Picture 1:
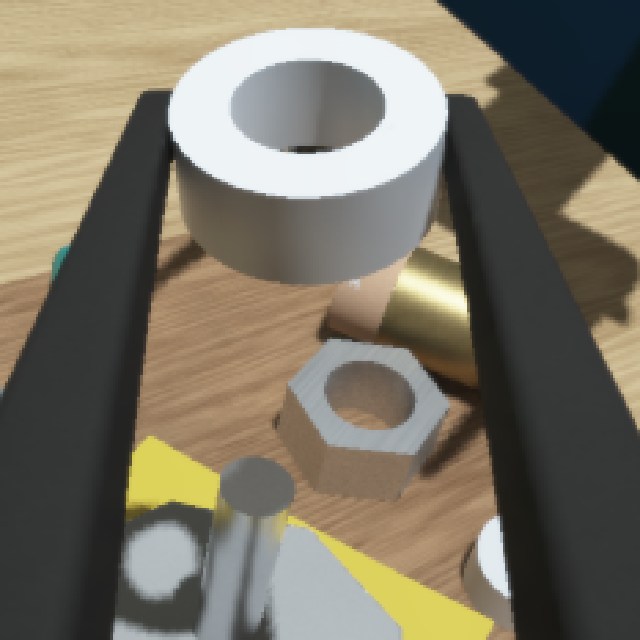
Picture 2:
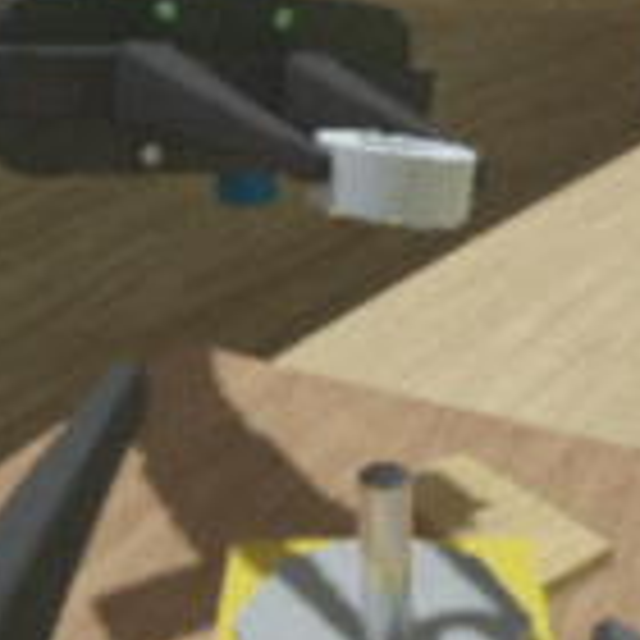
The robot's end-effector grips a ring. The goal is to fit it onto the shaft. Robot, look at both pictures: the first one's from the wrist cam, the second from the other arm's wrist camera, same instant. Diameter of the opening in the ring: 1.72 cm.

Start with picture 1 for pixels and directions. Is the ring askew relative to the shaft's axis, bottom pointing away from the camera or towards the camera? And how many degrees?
Away, 6°
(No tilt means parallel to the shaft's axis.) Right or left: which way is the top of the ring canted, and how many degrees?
Left, 10 degrees
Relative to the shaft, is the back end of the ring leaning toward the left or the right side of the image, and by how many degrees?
Toward the left side, 10 degrees
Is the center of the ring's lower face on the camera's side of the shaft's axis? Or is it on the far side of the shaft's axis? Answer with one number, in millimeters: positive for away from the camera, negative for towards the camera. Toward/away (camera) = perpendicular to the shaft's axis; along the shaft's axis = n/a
-2
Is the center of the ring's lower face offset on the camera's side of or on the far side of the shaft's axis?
Camera's side
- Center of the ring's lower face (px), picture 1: (309, 192)
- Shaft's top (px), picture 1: (257, 486)
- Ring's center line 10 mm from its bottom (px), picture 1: (308, 124)
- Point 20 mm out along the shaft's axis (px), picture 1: (275, 402)
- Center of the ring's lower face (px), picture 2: (387, 210)
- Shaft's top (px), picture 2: (384, 475)
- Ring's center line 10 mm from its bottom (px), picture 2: (394, 159)
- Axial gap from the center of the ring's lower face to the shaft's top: 59 mm
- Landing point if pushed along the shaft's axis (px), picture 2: (387, 469)
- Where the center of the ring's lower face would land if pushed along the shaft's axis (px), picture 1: (245, 493)
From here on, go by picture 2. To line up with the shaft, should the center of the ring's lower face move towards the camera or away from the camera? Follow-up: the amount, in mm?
Towards, 2 mm
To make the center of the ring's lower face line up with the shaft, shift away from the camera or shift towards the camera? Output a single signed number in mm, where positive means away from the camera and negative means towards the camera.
-2
